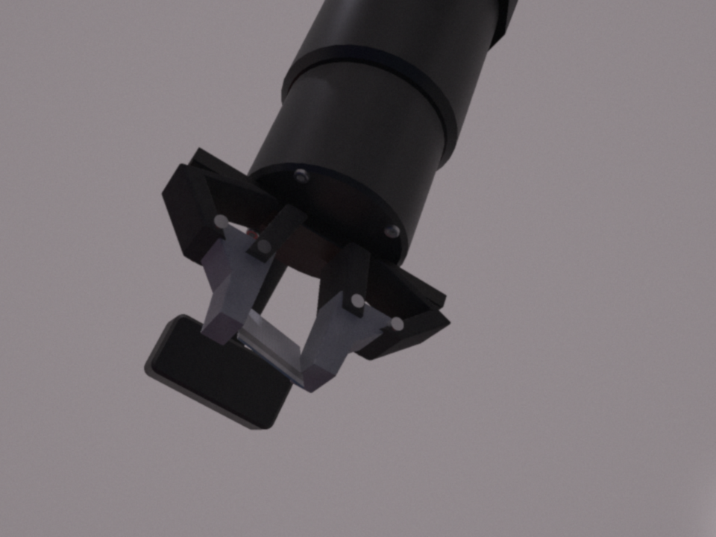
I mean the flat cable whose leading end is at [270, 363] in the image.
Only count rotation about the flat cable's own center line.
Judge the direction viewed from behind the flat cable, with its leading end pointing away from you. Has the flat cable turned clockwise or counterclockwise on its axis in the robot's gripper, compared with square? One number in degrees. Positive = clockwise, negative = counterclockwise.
-8.7
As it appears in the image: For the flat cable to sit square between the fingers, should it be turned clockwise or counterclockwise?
counterclockwise
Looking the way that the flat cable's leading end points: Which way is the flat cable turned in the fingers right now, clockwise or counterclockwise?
counterclockwise
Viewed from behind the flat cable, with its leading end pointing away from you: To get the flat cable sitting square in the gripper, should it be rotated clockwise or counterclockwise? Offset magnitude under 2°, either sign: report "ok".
clockwise
